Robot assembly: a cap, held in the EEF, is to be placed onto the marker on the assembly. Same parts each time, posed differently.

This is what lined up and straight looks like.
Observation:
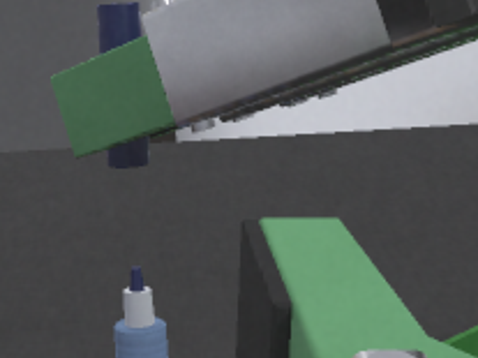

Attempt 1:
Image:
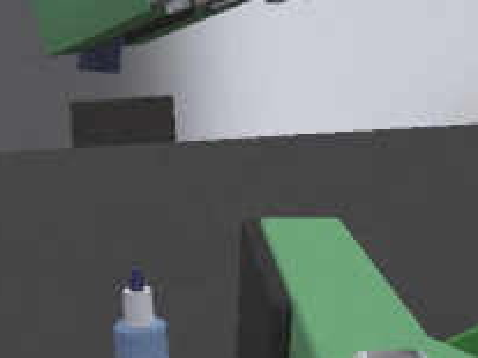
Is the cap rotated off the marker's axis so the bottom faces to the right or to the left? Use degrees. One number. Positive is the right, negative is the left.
-9
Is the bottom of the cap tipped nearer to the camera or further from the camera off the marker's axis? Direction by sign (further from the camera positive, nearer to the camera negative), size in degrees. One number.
-2
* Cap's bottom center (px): [98, 71]
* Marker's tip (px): [135, 267]
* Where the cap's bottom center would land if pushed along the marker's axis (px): [112, 277]

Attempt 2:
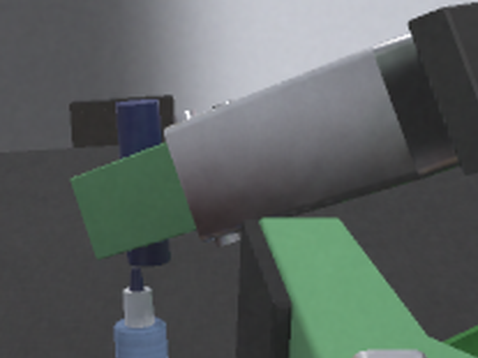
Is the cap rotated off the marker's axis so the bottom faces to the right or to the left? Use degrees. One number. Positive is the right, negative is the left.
1
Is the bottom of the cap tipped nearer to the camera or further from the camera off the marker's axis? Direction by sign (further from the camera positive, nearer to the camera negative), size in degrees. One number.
0
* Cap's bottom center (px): [149, 261]
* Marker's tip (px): [135, 267]
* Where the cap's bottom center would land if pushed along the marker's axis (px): [149, 268]

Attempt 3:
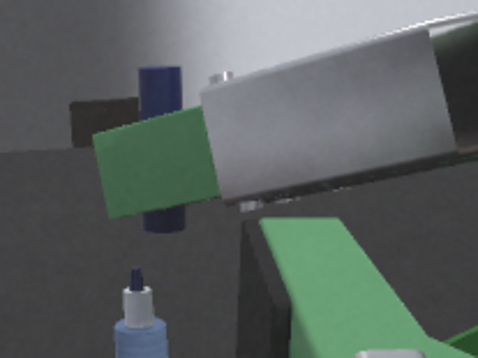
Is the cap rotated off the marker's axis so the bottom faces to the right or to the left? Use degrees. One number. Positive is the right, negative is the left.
-2
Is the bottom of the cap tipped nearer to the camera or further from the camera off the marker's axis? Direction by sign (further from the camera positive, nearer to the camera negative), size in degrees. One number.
-1
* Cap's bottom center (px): [164, 229]
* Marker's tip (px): [135, 267]
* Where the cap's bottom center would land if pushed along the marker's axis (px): [166, 269]

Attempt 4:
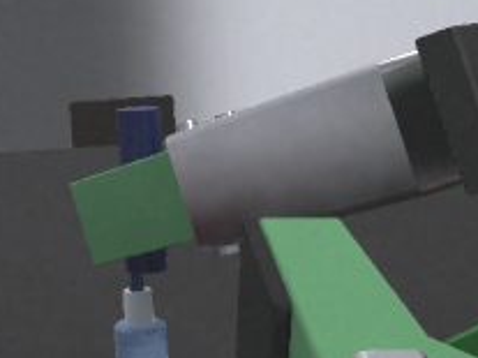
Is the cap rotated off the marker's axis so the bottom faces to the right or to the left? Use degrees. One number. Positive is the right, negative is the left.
-1
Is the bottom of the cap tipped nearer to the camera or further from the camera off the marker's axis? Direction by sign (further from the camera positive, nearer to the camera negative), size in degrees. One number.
-1
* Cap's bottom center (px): [146, 268]
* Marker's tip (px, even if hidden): [135, 267]
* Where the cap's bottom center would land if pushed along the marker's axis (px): [147, 269]

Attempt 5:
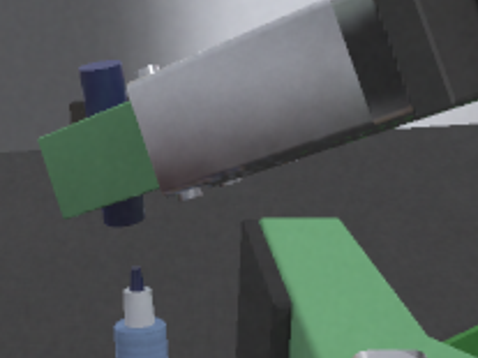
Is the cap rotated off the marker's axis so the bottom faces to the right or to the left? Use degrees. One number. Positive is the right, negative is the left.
5
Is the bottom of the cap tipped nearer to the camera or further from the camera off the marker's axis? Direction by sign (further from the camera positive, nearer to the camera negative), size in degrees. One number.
7
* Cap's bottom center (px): [125, 220]
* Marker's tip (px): [135, 267]
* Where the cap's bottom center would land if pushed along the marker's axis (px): [128, 267]

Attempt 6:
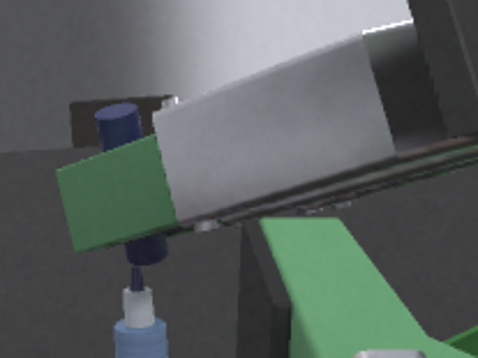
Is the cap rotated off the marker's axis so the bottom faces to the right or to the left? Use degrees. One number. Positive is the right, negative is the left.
8
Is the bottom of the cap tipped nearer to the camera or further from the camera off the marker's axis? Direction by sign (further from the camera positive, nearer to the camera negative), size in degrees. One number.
12
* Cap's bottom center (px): [148, 256]
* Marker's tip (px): [135, 267]
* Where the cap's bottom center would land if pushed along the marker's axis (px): [148, 262]

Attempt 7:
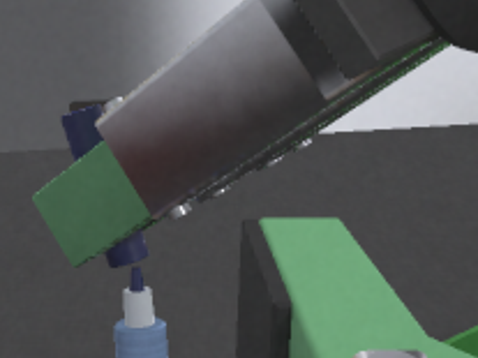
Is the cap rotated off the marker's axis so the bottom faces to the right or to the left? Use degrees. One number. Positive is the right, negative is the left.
14
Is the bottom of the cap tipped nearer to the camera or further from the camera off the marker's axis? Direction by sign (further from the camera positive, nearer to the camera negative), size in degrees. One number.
-4
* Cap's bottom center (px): [129, 260]
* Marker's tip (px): [135, 267]
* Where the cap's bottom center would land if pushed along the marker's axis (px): [129, 266]
